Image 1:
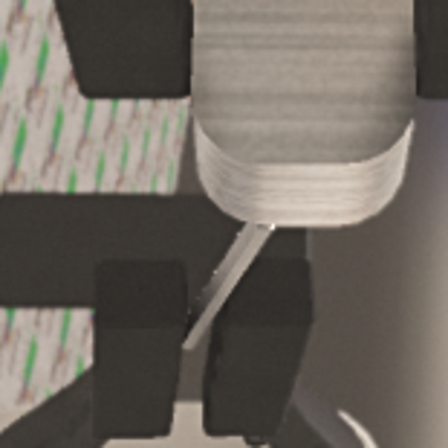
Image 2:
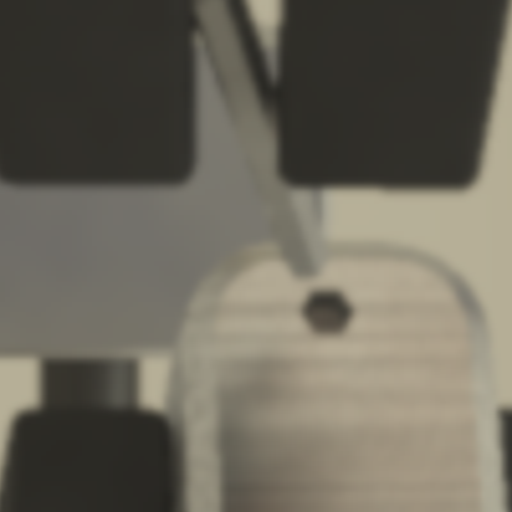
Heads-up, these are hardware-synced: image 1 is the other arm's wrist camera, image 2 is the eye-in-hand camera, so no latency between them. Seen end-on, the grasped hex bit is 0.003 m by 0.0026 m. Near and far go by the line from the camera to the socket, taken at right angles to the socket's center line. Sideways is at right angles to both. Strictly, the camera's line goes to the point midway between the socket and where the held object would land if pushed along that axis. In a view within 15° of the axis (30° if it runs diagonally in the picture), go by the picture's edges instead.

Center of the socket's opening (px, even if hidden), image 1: (291, 179)
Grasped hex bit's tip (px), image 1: (264, 218)
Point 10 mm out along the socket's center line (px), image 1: (289, 218)
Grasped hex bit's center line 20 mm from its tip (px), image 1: (221, 284)
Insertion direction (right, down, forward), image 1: [0.02, -0.47, -0.88]
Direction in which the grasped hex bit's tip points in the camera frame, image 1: [0.27, -0.47, -0.84]
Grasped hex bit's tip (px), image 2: (306, 259)
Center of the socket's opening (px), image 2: (327, 311)
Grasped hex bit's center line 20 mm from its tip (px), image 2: (264, 135)
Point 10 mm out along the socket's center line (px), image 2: (350, 259)
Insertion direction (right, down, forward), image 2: [-0.11, 0.40, 0.91]
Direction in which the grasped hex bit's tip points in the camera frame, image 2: [0.14, 0.40, 0.91]
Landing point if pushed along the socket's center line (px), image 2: (286, 310)
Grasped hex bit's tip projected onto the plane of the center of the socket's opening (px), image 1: (264, 180)
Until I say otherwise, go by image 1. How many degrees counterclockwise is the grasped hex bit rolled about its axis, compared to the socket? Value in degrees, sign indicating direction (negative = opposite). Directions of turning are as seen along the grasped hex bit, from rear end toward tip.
-3
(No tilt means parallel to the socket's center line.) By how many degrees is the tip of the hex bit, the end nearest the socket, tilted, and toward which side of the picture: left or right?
14° to the right
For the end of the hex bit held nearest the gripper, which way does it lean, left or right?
left
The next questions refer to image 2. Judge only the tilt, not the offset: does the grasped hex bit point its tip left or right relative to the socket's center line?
Right
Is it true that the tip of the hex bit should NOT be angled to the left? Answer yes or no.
no
